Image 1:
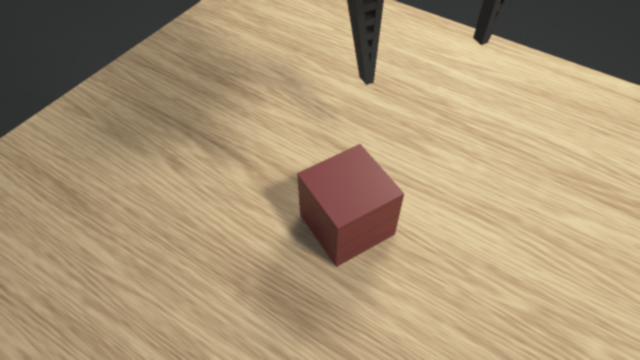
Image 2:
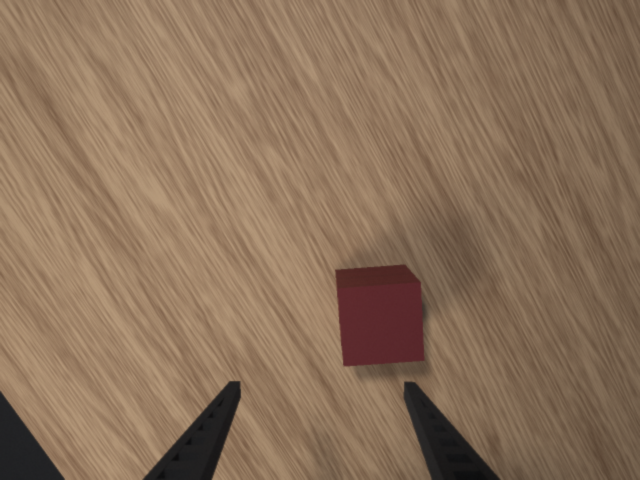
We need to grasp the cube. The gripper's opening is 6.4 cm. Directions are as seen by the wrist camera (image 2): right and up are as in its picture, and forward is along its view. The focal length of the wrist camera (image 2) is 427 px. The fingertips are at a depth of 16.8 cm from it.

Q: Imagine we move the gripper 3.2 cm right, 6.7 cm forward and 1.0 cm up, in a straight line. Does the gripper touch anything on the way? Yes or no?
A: No

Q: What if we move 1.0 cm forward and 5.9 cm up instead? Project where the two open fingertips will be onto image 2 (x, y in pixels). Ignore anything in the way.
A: [245, 238] and [399, 239]

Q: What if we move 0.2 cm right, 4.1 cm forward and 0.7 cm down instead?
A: [261, 373] and [392, 374]

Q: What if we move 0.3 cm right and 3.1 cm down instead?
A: [247, 468] and [410, 469]

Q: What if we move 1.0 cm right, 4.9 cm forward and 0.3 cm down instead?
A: [278, 360] and [404, 361]
